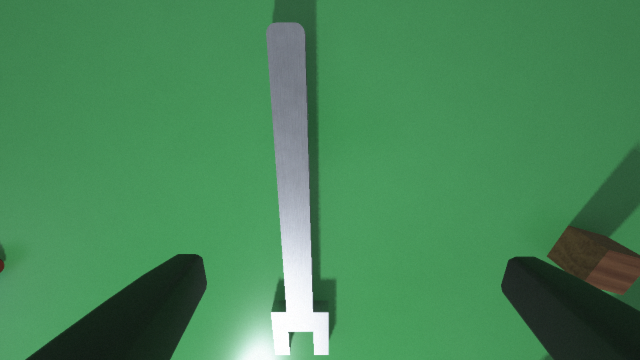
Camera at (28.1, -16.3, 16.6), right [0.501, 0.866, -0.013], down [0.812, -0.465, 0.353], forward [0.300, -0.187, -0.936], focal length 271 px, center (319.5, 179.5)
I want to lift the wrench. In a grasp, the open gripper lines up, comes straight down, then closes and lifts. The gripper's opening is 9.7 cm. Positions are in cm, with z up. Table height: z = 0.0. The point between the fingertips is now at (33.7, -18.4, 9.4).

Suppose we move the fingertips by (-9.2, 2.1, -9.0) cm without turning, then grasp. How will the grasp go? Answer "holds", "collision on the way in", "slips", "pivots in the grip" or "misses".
slips

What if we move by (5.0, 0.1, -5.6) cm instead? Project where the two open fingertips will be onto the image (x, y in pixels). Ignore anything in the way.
(300, 266) and (469, 268)

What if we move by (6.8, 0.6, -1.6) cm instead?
(323, 348) and (540, 351)
